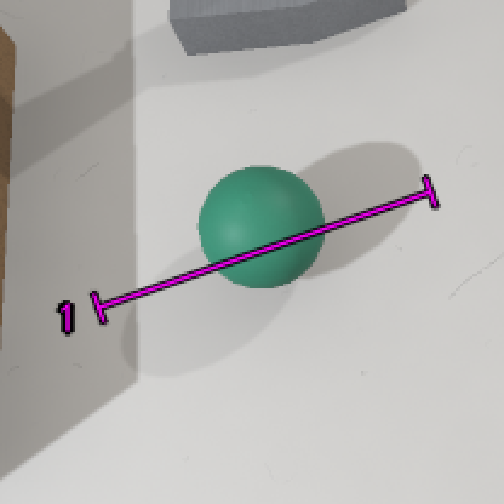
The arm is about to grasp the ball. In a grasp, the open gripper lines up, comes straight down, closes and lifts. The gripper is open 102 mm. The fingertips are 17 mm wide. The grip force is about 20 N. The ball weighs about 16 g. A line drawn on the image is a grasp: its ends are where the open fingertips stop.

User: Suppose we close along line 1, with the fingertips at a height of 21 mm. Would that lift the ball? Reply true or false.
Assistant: true
